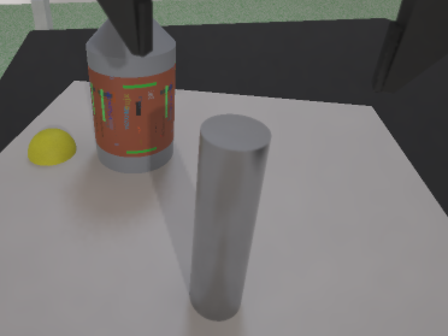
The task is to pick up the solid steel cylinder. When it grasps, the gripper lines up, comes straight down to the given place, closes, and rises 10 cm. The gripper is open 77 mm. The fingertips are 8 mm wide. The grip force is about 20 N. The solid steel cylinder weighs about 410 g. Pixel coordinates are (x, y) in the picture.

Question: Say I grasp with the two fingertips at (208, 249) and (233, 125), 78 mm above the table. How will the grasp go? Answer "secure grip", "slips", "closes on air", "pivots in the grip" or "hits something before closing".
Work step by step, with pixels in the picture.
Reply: Way in: clear.
The fingers overlap it by 20 mm from their tips.
Width at the pads: 25 mm
Once gripped, the pads press on it head-on.
Weight: about 410 g
Center of mass: (223, 226), 2 mm horizontally from the middle of where it's gripped
The pads can hold that.
Answer: secure grip
